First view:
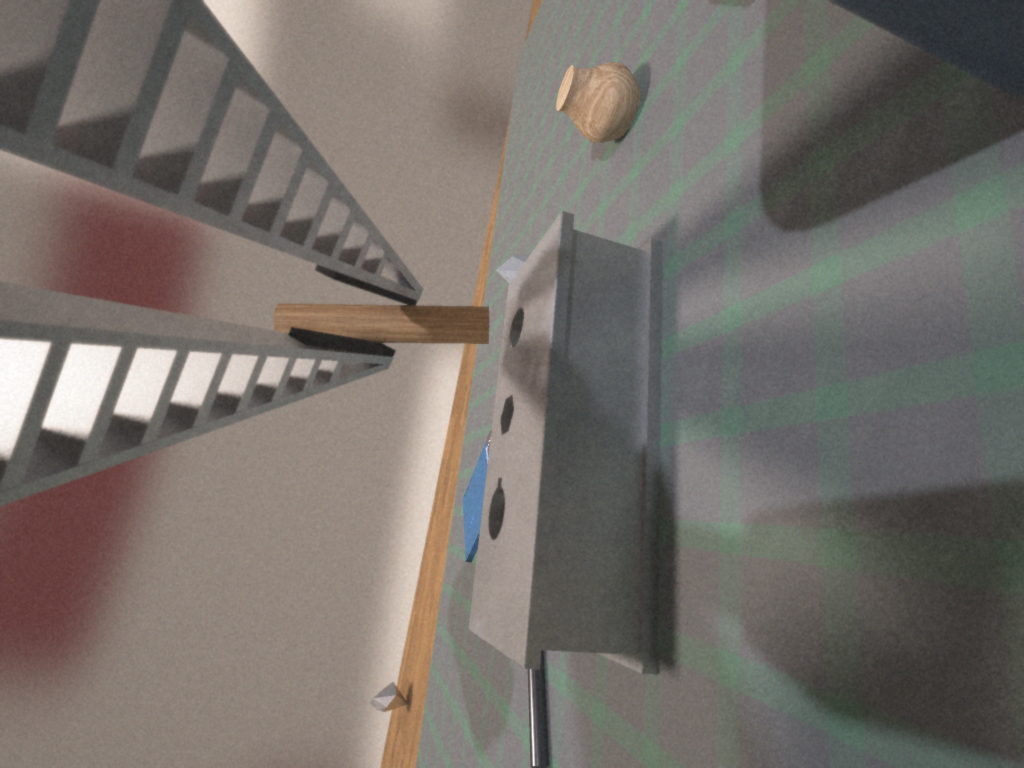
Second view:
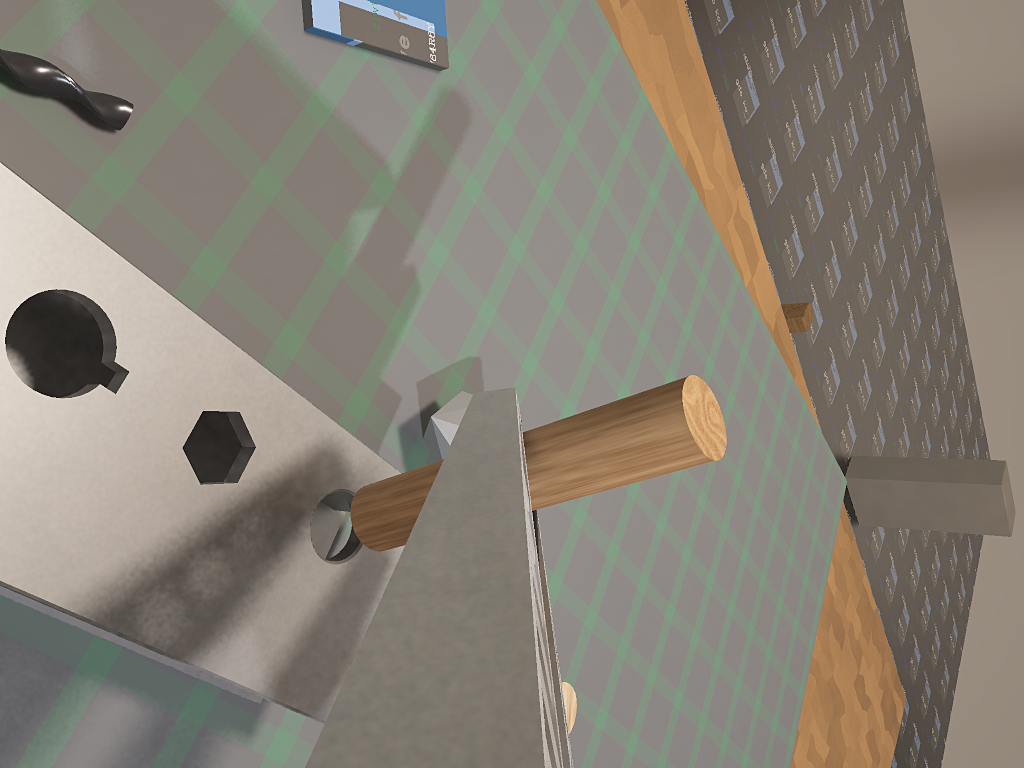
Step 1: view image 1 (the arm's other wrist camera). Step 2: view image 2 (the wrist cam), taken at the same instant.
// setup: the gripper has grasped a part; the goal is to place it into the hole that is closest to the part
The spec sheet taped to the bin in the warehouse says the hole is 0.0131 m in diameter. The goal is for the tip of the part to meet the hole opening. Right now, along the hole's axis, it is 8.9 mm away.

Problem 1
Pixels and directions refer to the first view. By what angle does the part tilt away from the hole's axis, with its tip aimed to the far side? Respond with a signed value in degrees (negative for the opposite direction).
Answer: -10
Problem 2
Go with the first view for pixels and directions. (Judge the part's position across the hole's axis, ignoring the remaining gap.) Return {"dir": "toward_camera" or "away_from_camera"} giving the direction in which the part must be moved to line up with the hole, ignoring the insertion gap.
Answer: {"dir": "toward_camera"}
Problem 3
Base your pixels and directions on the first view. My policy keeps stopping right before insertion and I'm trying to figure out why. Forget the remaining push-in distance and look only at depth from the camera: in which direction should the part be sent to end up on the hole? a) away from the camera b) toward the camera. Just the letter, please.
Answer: b
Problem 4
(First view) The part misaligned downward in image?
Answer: Yes
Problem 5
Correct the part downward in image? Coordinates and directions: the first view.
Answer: No
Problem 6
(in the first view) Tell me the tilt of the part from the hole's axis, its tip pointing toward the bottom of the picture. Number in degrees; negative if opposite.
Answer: -12
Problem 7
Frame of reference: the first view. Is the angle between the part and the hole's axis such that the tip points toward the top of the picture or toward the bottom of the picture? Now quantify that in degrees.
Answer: 12 degrees up
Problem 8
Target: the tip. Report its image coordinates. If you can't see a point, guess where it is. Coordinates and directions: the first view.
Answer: (488, 325)
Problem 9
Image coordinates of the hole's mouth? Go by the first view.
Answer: (516, 327)
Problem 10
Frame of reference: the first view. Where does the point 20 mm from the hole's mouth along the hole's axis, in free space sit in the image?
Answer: (457, 313)
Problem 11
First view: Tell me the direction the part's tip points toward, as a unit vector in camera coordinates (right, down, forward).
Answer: [1.00, 0.00, 0.07]
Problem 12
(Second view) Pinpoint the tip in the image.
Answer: (376, 517)
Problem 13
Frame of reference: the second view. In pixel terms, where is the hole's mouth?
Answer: (340, 526)
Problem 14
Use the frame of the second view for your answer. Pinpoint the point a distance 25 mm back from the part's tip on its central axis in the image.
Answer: (479, 486)
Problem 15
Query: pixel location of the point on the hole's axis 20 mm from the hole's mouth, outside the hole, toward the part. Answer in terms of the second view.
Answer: (416, 535)
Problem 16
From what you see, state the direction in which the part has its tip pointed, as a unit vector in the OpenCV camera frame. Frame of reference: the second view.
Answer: [-0.77, 0.29, 0.57]
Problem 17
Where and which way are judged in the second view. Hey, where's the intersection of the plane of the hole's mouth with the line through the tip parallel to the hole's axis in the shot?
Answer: (343, 514)
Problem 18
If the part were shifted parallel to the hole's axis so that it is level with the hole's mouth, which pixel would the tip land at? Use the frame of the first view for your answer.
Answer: (513, 331)
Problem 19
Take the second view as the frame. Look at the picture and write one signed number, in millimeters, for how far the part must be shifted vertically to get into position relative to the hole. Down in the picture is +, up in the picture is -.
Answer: +2 mm
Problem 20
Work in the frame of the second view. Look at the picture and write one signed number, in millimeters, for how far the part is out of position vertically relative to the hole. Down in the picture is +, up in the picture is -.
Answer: -2 mm
